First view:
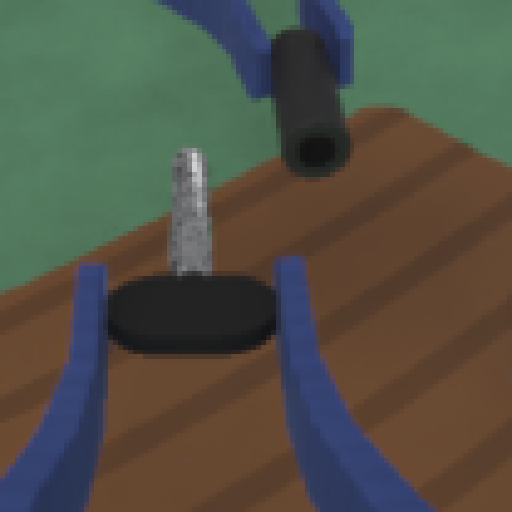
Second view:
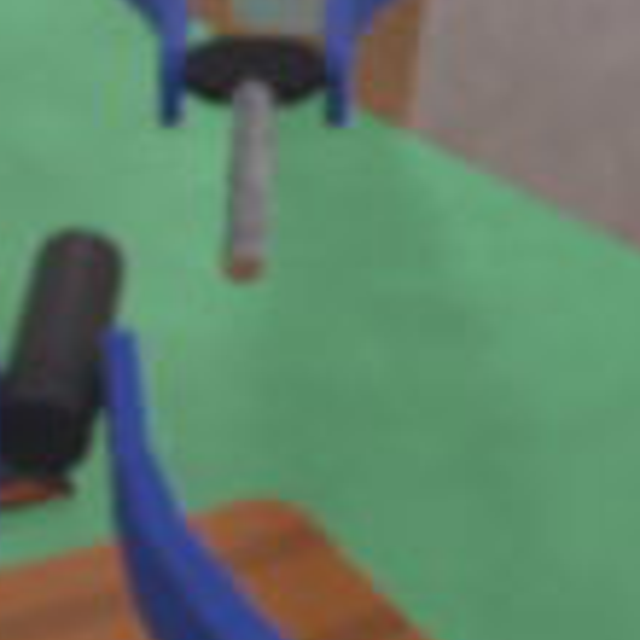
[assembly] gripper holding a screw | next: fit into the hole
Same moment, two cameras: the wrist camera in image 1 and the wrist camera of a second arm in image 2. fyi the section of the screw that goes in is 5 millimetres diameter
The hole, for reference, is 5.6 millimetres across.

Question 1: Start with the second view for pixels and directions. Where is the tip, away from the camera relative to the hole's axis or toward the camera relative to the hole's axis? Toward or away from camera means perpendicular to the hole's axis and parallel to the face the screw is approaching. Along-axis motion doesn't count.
toward
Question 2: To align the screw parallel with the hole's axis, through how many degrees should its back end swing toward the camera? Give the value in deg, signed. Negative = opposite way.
-6.8
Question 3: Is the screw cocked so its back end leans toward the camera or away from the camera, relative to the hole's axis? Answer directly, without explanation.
toward
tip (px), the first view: (189, 161)
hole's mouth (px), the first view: (316, 151)
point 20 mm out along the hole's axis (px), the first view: (333, 234)
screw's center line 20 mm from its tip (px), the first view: (190, 231)
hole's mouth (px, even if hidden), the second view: (81, 262)
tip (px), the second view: (242, 269)
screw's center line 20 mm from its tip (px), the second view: (249, 159)
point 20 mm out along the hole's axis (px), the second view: (102, 169)
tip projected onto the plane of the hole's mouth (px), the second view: (242, 272)
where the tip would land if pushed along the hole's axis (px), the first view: (189, 160)
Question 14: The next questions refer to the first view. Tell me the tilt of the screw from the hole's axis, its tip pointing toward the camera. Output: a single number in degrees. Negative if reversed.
-6.8
